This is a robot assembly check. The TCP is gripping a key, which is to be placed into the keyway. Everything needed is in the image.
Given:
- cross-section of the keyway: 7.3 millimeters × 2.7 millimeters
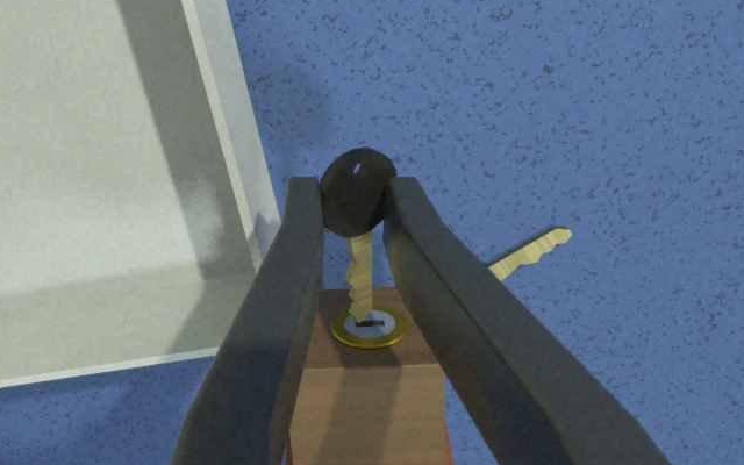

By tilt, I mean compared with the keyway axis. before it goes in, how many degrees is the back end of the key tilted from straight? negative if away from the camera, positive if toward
+5°
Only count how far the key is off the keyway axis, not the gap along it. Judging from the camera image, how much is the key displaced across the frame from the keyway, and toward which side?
2.6 mm toward the left
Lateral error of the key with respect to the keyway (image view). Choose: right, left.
Left
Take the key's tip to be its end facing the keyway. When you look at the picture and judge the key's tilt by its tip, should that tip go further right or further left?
The tip should go further right.
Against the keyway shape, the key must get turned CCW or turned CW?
CW
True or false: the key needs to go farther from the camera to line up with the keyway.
True
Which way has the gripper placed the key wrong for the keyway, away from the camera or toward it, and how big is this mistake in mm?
Toward the camera, 2.2 mm.
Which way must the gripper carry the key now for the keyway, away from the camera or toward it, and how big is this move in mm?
Away from the camera, 2.2 mm.
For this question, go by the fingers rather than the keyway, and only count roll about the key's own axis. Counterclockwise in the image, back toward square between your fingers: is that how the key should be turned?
No
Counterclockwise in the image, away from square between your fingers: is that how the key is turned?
Yes
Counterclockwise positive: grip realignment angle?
-31°
